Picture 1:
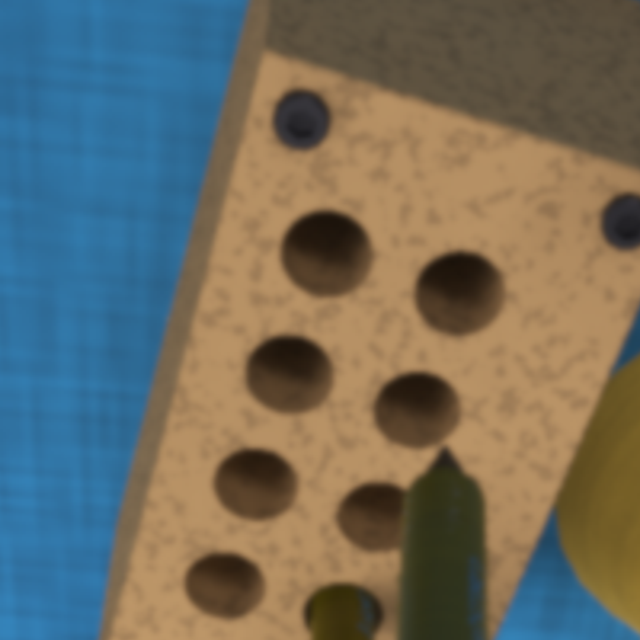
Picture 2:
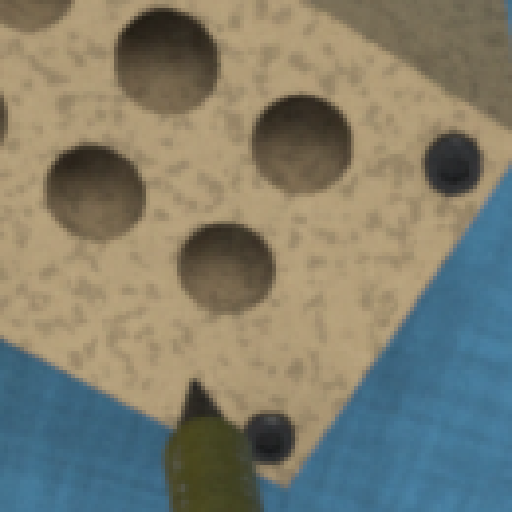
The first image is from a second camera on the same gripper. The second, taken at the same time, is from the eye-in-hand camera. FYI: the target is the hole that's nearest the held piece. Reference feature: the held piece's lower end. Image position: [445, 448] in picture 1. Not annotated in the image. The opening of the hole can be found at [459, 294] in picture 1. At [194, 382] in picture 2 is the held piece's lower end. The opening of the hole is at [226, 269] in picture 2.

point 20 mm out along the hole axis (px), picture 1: [466, 384]
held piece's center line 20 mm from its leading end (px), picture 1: [444, 536]
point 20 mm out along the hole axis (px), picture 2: [219, 365]
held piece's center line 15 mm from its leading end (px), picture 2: [209, 465]
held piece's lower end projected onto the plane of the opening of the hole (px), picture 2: [206, 242]
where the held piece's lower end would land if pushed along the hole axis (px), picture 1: [438, 315]
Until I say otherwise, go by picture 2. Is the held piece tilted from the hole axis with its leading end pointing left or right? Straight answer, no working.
left
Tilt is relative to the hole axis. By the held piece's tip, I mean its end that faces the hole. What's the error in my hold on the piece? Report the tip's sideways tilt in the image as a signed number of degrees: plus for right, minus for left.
-8°
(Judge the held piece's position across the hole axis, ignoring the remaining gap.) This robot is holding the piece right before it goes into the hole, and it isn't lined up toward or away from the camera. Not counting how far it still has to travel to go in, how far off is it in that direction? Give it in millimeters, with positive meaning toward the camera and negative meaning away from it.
+2.8 mm
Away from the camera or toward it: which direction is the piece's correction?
Away from the camera.
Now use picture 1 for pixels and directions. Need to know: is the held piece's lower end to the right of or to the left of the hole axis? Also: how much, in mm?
2.6 mm left
